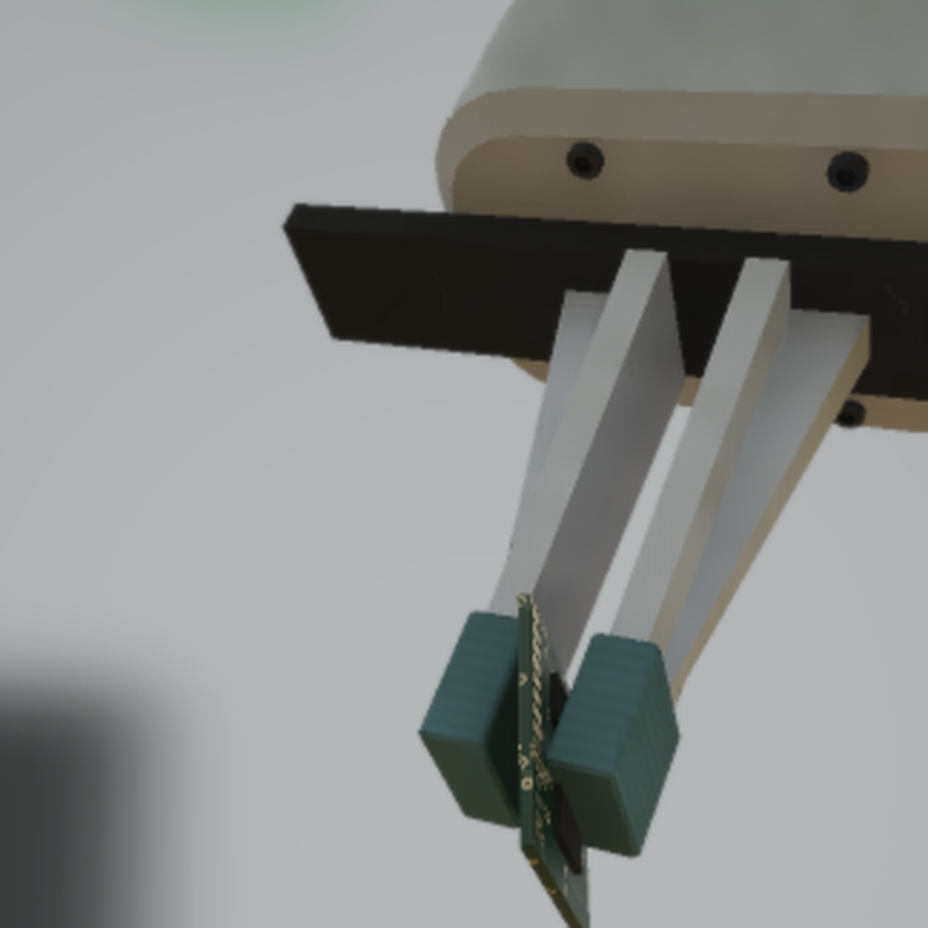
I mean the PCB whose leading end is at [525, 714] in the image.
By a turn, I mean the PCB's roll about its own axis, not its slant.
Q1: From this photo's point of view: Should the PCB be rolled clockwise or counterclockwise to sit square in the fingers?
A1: Clockwise

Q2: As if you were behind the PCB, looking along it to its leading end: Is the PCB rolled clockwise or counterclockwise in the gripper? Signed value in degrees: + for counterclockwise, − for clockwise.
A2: -20

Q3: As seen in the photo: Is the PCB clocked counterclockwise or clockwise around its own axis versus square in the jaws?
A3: Counterclockwise

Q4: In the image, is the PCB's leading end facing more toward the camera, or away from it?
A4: Toward
